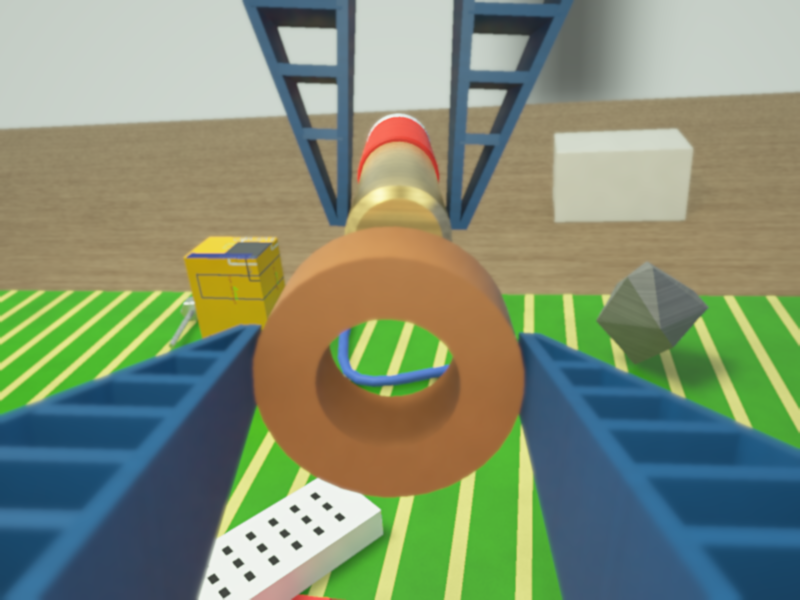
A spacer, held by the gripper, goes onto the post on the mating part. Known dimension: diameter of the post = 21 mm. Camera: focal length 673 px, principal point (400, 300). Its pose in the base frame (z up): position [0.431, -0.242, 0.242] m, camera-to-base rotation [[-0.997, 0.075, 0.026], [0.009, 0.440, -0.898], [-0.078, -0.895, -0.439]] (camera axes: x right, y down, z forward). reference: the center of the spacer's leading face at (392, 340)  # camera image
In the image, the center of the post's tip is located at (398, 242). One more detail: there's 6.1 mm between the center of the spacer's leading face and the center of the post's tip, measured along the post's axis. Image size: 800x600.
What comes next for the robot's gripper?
Move the spacer 18.0 mm towards the camera. Then push it straight on.
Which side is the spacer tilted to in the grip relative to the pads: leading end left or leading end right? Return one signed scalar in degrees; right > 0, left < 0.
+2
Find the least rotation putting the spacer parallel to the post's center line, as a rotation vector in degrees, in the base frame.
[1, 0, 2]
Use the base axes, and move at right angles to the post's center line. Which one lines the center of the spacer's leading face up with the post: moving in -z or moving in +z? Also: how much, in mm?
+z, 17.8 mm
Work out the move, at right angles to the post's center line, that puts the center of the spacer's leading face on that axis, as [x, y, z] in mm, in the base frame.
[-2.6, -1.7, 17.8]
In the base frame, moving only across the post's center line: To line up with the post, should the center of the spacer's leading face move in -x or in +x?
-x
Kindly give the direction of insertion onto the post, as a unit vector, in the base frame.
[0.00, -1.00, -0.10]
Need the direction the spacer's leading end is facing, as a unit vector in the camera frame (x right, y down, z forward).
[0.03, -0.37, 0.93]
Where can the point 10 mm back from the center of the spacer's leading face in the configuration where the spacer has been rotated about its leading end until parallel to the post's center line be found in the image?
(391, 363)
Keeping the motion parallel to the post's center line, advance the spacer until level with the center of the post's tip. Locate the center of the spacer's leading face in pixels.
(392, 328)
